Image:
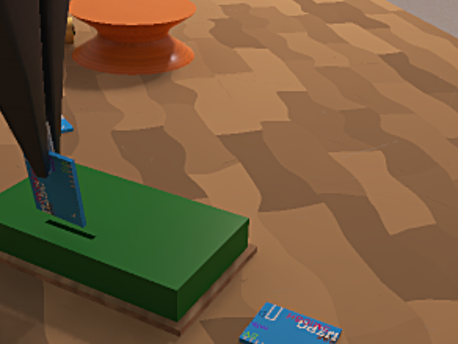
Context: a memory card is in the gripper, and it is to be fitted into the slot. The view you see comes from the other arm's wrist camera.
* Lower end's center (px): (61, 217)
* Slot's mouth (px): (70, 229)
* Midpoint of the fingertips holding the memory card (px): (48, 169)
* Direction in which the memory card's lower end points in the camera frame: [-0.01, 0.76, 0.65]
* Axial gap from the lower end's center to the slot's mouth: 8.0 mm
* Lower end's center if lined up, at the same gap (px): (68, 213)
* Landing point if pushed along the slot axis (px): (63, 233)

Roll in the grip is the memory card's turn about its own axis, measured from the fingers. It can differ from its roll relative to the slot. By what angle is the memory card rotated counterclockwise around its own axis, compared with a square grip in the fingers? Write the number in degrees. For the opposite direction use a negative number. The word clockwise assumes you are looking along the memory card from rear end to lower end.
-18

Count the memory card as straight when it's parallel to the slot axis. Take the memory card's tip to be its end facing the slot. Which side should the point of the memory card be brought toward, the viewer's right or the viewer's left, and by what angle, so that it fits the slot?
The viewer's left, 4°

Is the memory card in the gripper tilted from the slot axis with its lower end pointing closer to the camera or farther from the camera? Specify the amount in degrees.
Farther, 8°

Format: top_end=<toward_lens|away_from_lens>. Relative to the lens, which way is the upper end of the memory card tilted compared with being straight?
top_end=toward_lens

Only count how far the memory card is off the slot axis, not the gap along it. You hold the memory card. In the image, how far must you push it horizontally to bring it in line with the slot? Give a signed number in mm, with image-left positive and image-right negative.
-2.9 mm

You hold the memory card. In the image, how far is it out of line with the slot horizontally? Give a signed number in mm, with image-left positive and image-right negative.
+2.9 mm

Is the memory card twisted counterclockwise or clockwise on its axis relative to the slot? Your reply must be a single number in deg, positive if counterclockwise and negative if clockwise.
-1

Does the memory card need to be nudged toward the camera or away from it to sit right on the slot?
Away from it

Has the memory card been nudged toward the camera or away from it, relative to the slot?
Toward it
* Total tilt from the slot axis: 9°
